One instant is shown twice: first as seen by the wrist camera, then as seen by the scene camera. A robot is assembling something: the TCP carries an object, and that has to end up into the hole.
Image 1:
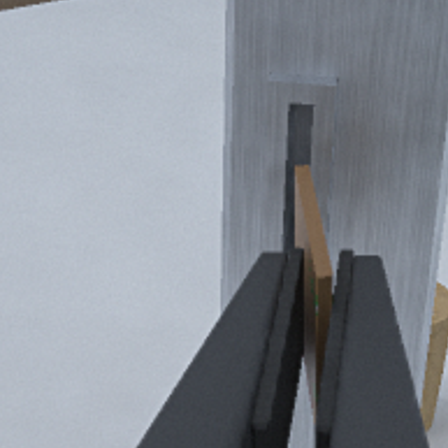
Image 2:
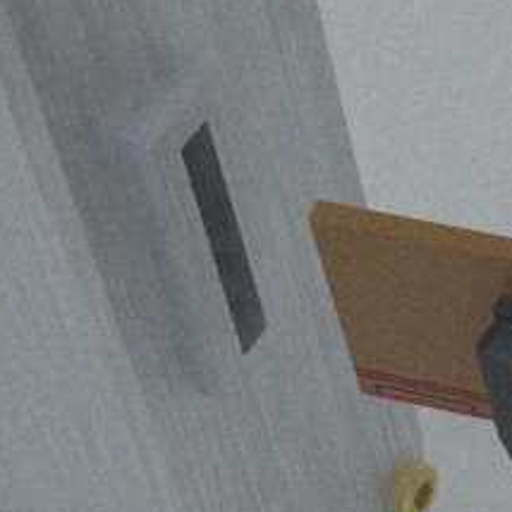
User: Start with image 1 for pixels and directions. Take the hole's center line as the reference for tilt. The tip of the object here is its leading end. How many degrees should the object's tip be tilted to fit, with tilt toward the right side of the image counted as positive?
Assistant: 10°

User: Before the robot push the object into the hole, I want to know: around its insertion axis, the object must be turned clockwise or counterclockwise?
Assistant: Clockwise

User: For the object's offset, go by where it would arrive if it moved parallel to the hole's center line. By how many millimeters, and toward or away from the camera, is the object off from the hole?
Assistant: 5 mm away from the camera.

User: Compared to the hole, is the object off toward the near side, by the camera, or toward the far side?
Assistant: Toward the far side, 5 mm.

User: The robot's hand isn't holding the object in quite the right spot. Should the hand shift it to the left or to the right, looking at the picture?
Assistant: It should shift it to the left.

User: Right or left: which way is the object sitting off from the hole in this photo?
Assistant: right
